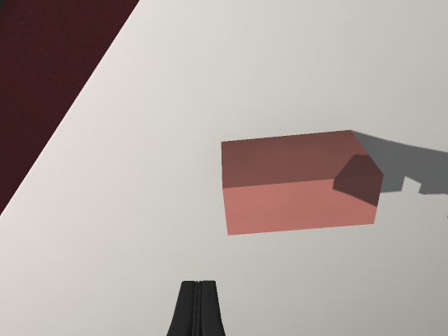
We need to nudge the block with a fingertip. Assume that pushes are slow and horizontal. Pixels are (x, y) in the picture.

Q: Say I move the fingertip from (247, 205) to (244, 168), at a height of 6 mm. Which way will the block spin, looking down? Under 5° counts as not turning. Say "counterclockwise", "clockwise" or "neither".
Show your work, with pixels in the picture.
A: In the picture, it goes mostly up.
The center of mass is at (292, 179). Projected to the push's height, it's at (286, 161).
The push's line passes left of the center of mass.
Pushing up, left of the center of mass, turns it clockwise.
Answer: clockwise
